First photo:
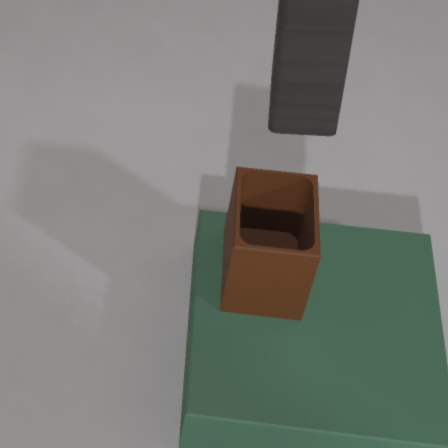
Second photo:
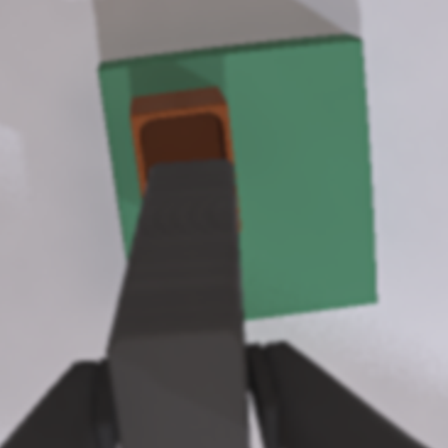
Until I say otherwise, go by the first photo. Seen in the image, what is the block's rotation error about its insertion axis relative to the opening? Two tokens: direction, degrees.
clockwise 2
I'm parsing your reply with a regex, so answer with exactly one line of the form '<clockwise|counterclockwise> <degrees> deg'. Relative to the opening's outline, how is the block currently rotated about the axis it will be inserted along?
clockwise 2 deg
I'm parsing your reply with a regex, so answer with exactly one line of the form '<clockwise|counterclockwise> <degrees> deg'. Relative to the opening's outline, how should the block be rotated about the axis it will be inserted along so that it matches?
counterclockwise 2 deg
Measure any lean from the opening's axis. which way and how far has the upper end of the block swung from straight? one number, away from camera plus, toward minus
-4°
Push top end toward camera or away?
away
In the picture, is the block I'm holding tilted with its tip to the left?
No
